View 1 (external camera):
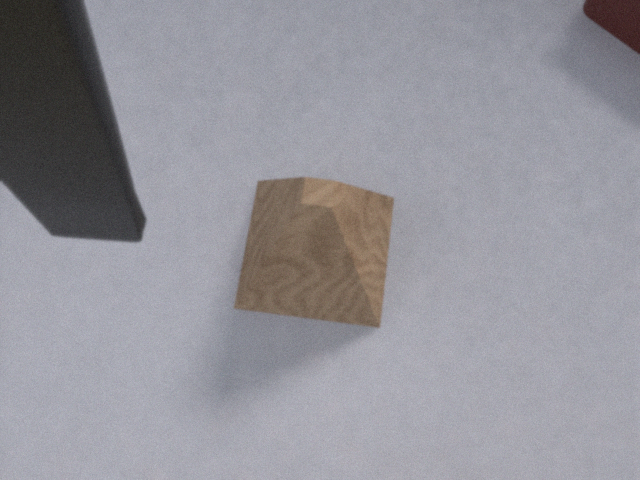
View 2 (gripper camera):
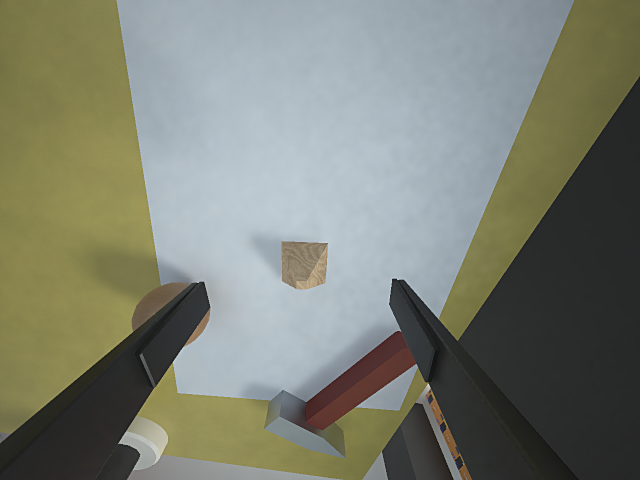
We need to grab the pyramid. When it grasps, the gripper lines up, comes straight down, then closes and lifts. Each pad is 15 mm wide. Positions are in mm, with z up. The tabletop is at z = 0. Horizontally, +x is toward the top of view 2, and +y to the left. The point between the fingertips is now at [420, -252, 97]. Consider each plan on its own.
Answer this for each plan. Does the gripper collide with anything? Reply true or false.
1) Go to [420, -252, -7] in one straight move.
true
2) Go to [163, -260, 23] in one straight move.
true
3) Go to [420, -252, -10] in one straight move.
true
